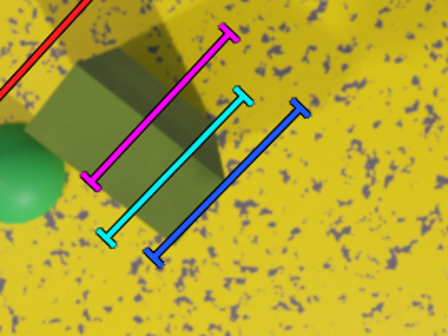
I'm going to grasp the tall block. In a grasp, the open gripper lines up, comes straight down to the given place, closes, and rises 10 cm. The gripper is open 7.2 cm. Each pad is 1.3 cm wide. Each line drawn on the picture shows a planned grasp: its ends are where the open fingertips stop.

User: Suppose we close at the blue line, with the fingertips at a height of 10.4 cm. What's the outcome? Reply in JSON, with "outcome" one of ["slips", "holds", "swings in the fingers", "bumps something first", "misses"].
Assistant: {"outcome": "slips"}
